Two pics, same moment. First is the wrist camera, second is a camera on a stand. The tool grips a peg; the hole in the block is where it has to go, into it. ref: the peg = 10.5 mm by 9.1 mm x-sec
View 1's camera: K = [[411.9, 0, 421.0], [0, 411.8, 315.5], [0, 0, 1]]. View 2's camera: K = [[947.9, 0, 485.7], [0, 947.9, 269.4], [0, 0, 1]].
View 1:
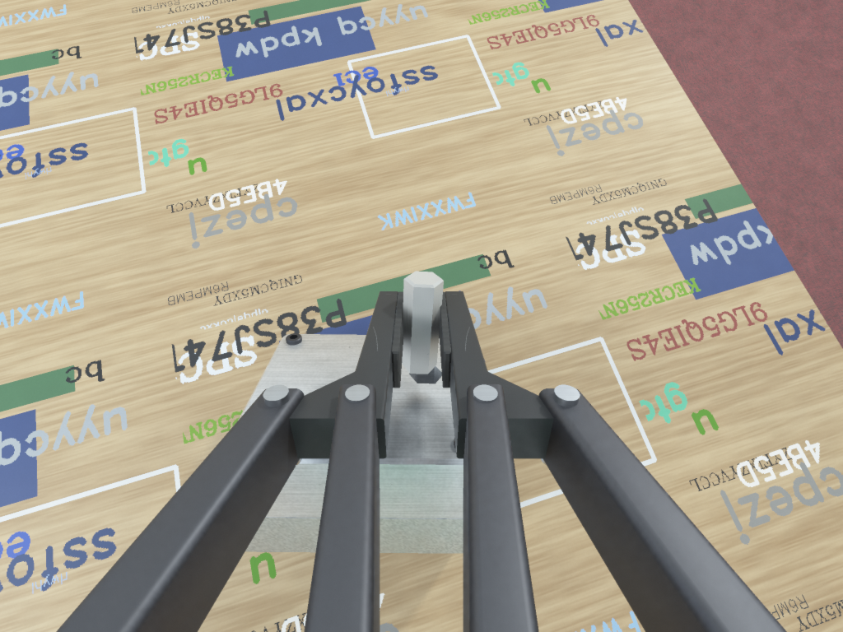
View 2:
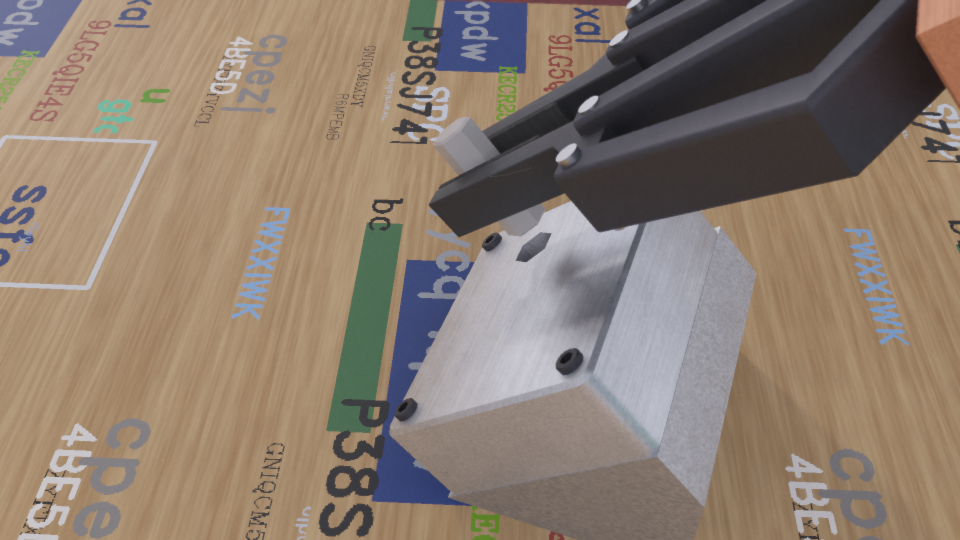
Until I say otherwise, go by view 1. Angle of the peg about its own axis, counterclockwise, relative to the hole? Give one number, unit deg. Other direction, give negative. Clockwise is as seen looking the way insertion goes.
0.0
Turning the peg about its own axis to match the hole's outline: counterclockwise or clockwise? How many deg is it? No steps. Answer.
0.0 deg
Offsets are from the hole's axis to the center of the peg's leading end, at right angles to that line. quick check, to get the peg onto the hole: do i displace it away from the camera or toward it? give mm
away from the camera, 5.6 mm
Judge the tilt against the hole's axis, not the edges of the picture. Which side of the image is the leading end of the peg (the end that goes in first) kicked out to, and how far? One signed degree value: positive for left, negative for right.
2.1°
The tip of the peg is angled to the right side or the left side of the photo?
It is angled to the left side.
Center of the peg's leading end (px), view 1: [418, 365]
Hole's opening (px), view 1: [426, 373]
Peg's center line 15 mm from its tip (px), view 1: [421, 322]
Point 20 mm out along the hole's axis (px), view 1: [427, 319]
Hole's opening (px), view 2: [533, 247]
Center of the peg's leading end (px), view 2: [528, 223]
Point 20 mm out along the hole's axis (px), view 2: [480, 187]
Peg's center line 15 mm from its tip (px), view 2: [488, 175]
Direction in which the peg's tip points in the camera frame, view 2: [0.62, 0.71, 0.35]
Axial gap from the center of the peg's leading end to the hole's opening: 7.5 mm
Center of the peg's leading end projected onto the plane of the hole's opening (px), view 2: [547, 246]
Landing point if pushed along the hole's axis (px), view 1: [418, 385]
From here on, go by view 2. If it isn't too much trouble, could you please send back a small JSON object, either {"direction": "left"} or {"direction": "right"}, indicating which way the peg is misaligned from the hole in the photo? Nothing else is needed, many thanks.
{"direction": "right"}
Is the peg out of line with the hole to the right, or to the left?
right
